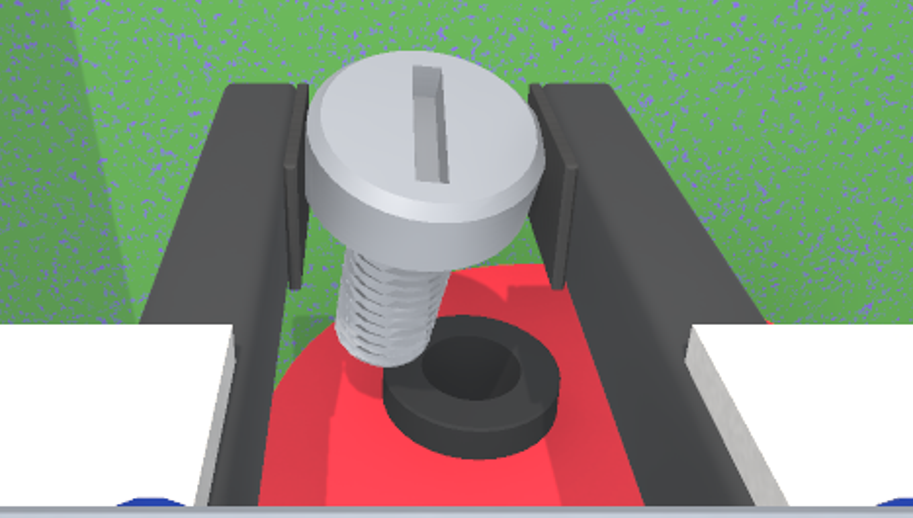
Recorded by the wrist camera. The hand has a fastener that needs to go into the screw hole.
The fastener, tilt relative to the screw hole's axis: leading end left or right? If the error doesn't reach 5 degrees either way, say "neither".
Left
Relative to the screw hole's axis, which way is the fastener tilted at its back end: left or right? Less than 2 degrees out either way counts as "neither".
Right
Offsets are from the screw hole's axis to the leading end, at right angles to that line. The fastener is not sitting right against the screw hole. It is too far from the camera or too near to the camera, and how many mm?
Too near to the camera, by 3.6 mm.
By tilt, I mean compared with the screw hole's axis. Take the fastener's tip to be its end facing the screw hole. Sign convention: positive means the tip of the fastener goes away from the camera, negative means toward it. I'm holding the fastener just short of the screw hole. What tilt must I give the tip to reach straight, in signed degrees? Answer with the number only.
-19.0
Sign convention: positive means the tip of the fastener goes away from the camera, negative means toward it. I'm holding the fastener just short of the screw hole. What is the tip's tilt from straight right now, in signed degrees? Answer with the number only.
19.0
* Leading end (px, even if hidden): (383, 326)
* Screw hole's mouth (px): (471, 366)
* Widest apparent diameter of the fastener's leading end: 90 px
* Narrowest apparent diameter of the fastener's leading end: 75 px
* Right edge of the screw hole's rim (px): (520, 369)
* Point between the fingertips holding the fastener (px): (417, 138)
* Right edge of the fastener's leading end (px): (427, 332)
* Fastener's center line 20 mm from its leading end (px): (400, 250)
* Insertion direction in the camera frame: [0.00, 0.90, 0.45]
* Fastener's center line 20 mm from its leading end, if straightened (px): (384, 219)
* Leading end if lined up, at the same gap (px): (474, 318)
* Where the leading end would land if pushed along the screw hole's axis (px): (382, 375)
